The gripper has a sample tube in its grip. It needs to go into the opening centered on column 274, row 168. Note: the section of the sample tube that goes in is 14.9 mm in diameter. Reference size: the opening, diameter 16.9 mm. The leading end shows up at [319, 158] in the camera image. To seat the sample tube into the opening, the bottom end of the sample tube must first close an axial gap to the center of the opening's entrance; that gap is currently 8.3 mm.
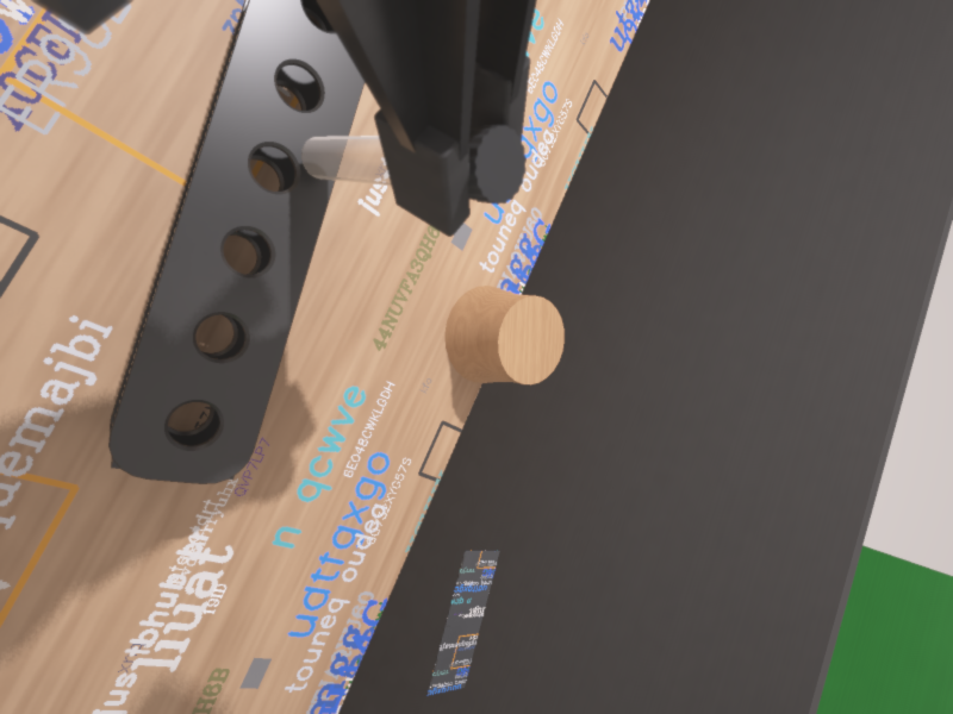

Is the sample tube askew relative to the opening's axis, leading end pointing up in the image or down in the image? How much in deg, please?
11 degrees up
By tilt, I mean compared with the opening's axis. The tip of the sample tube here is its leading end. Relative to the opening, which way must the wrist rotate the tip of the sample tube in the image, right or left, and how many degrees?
Right, 9 degrees
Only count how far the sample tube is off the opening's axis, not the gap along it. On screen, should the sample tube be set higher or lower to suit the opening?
lower
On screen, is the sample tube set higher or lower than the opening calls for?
higher
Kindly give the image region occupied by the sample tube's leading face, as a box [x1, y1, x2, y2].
[302, 139, 335, 176]
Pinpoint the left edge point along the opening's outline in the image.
[251, 165]
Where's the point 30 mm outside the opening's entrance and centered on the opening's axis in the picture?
[298, 150]
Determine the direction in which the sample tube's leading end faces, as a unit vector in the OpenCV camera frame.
[-0.69, -0.29, 0.66]
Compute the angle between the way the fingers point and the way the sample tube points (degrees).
58
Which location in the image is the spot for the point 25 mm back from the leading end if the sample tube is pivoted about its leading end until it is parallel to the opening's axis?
[343, 142]
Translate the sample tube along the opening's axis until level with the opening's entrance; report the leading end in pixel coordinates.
[312, 162]
